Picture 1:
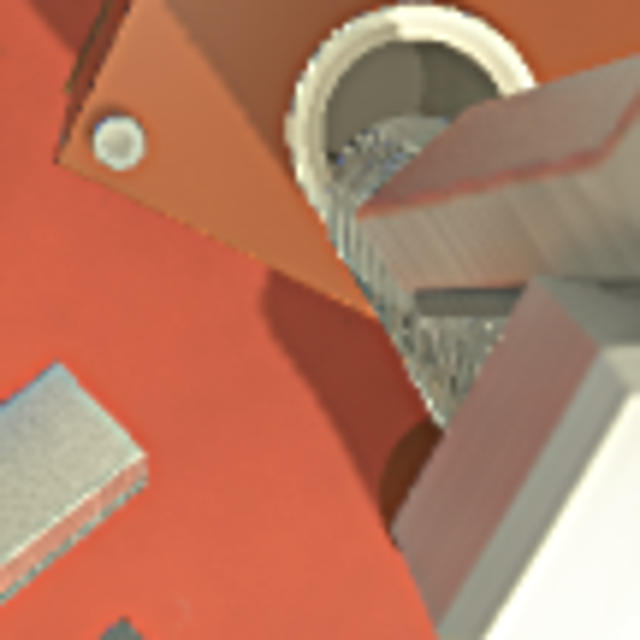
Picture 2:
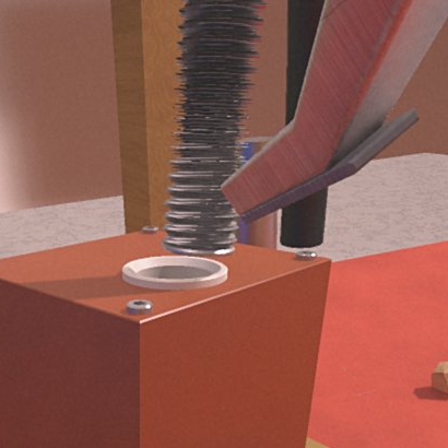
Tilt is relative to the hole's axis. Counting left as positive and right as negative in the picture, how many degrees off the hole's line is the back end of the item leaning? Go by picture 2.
-3.4°
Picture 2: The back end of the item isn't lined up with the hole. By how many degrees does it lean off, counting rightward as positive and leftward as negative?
+3.4°
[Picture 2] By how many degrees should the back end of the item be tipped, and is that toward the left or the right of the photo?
3.4°, toward the left.
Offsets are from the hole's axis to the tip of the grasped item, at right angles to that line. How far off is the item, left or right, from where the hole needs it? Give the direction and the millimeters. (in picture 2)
6.1 mm right
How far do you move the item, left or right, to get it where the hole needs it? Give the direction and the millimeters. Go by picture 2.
6.1 mm left
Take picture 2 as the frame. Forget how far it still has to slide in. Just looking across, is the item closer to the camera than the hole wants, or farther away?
closer
